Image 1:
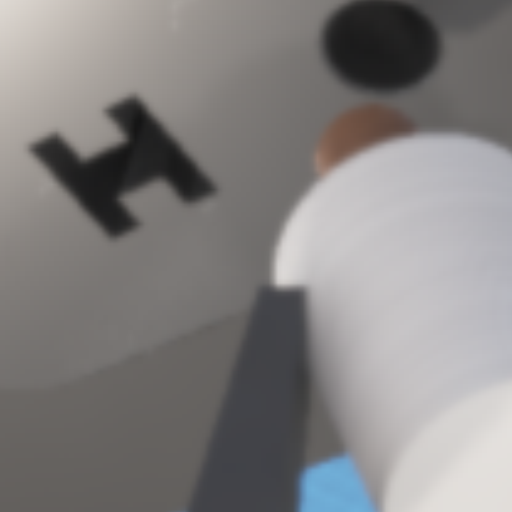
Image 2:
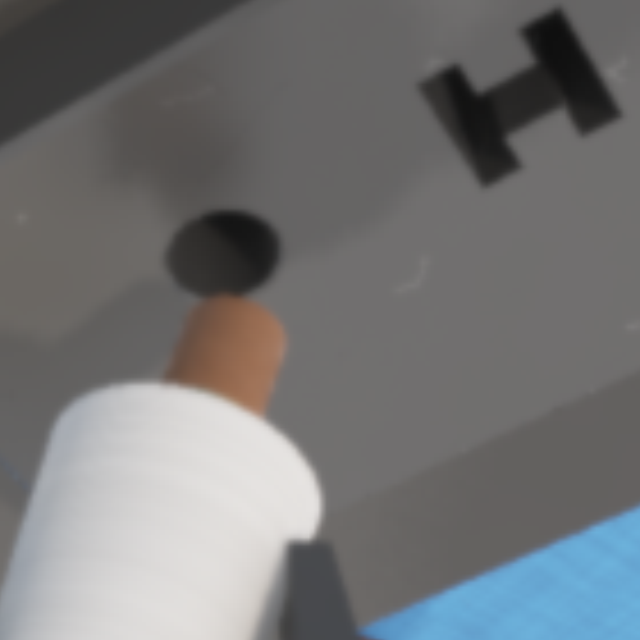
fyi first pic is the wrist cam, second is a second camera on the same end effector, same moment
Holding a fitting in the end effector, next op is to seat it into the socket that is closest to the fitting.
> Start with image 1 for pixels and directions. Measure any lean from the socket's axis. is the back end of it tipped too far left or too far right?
right
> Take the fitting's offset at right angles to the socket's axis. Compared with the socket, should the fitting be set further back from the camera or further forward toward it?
Further forward
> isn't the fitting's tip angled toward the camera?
no
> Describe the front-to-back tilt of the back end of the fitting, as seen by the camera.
Leaning toward the camera
